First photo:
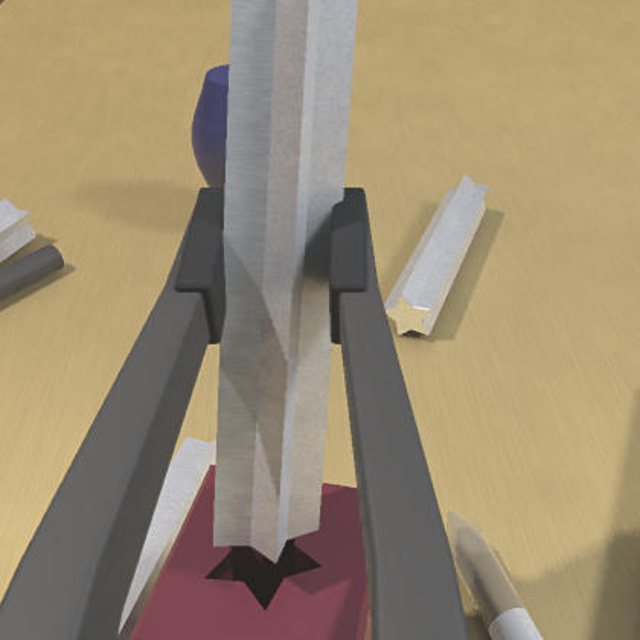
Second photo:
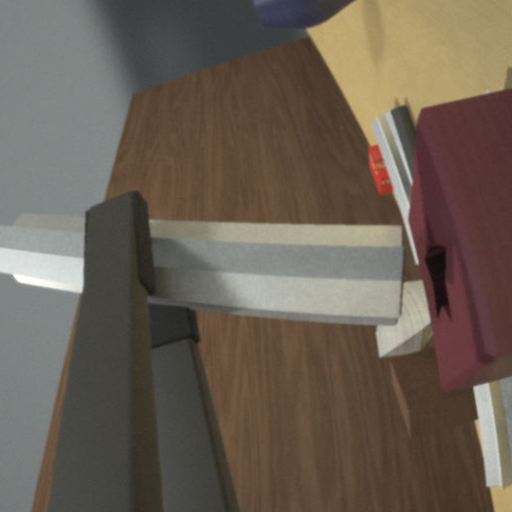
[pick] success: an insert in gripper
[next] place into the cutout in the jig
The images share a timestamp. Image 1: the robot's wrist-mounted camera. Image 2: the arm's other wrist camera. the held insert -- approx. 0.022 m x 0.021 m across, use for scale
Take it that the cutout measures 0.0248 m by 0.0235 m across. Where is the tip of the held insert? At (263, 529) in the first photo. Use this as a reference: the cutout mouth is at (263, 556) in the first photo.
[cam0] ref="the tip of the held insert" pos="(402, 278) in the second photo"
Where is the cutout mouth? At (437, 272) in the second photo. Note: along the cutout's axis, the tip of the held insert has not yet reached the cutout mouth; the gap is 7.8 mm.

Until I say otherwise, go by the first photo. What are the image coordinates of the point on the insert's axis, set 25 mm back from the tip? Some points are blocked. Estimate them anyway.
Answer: (268, 421)
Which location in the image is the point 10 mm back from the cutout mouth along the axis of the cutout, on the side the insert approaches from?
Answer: (262, 523)
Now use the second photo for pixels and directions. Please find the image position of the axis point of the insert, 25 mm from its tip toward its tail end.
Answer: (289, 273)
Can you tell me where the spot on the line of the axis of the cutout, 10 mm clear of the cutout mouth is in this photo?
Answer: (392, 282)
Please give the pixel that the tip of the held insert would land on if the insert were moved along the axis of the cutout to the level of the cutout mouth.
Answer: (436, 270)
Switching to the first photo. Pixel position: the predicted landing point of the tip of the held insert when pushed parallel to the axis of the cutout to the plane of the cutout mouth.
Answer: (263, 554)
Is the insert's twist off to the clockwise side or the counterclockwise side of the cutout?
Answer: counterclockwise
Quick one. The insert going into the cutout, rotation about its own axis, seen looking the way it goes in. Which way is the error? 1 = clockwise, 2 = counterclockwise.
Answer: 2
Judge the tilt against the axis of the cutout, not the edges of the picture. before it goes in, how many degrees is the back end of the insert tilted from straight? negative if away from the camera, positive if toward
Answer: -13°
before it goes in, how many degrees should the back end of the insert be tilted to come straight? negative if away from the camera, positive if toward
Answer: +13°
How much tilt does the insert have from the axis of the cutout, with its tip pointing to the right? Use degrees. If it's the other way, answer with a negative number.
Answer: -4
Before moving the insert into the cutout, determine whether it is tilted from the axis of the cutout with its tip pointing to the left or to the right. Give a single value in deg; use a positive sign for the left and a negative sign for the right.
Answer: +4
